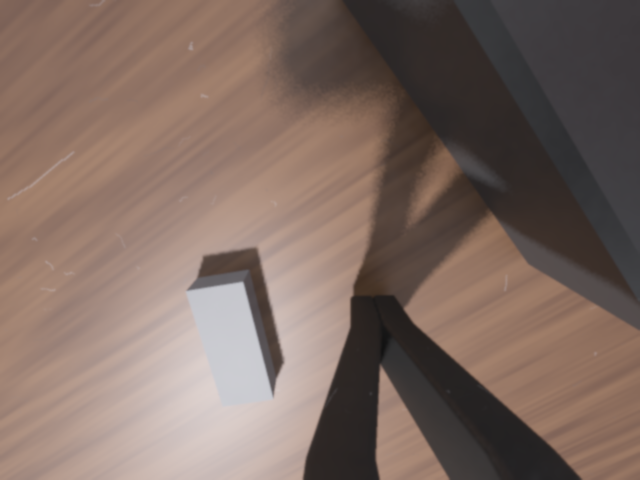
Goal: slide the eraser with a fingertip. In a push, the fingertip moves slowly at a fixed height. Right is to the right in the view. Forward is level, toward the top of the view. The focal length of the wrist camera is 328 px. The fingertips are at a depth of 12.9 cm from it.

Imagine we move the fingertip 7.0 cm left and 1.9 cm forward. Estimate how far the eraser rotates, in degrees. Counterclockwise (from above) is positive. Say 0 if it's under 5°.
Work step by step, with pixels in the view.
The push goes from (372, 316) to (188, 272).
In the view, it goes mostly left.
The center of mass is at (235, 339).
The push's line passes above the center of mass.
Pushing left, above the center of mass, turns it counterclockwise.
Answer: 44
